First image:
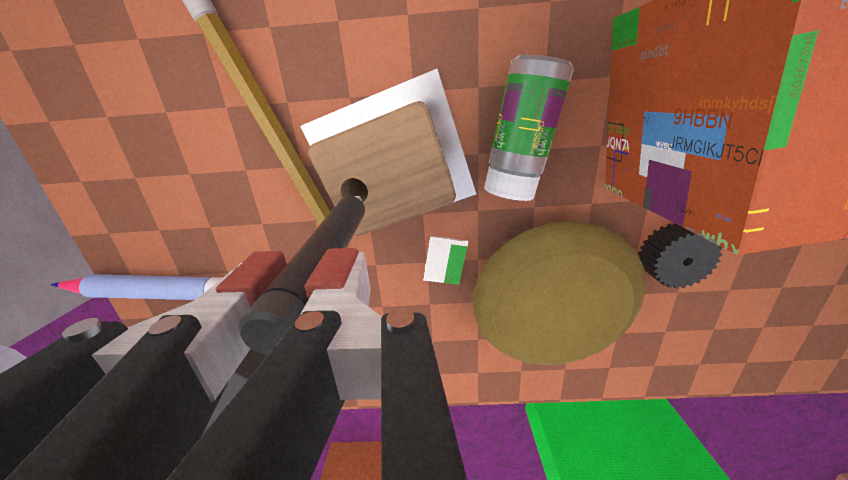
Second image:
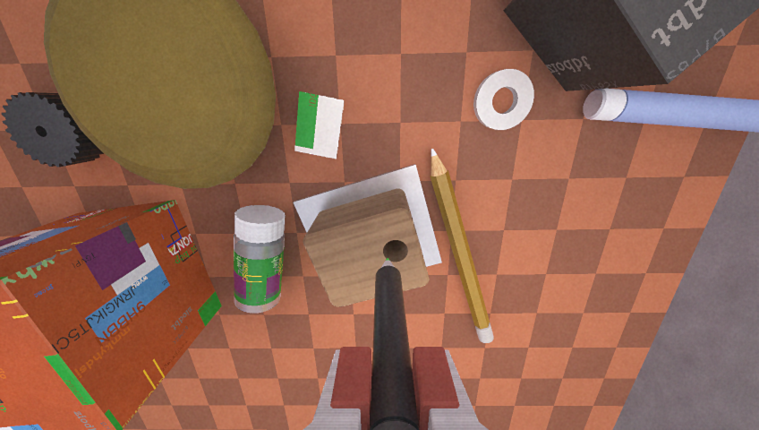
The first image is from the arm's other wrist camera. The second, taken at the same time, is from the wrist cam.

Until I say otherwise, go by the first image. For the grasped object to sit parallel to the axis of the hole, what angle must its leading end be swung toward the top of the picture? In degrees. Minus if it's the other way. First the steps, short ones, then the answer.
Leading end at (359, 197)
50 mm back along its center line: (323, 249)
If it were straight, that would be at (324, 246)
The difference has a component of 4.0 px toward the bottom of the picture
At about 3.08 px/mm, that's 4.0 / 3.08 = 1.3 mm
Its tail end leans asin(1.3 / 50) = 1° that way, so its leading end points toward the top of the picture
So: -1
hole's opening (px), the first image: (354, 191)
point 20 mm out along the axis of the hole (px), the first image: (343, 205)
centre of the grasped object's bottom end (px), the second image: (387, 259)
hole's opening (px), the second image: (395, 251)
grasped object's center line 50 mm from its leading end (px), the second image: (390, 338)
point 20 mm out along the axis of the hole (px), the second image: (397, 273)
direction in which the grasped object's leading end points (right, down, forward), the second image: [0.01, -0.35, 0.94]
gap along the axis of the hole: 8.4 mm
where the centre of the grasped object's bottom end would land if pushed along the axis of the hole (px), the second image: (387, 250)
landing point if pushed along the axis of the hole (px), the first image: (363, 191)
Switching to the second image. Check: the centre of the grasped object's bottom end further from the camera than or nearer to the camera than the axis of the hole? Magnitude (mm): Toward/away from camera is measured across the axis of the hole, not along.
nearer, 0.5 mm
